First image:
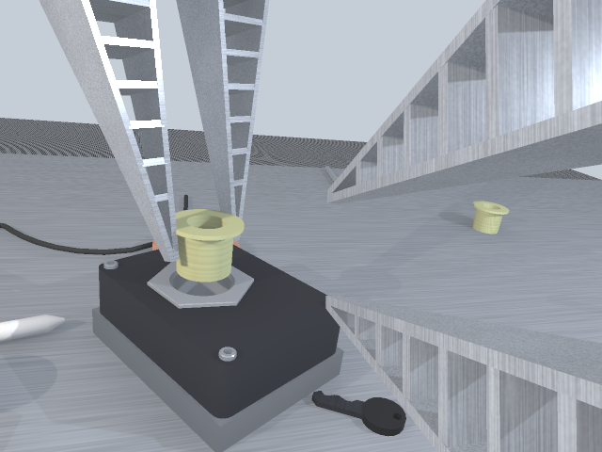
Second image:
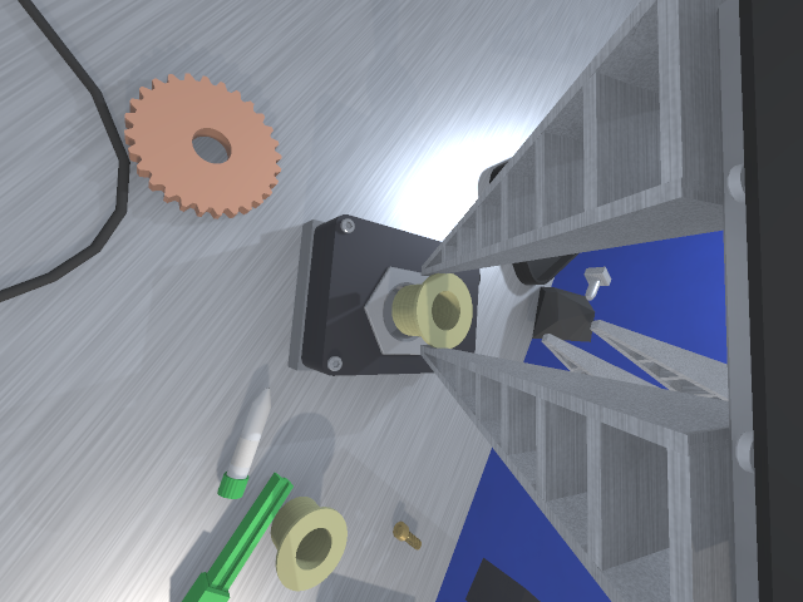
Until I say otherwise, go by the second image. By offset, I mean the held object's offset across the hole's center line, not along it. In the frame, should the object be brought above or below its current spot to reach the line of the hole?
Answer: Below
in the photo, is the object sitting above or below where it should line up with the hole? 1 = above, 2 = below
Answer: 1
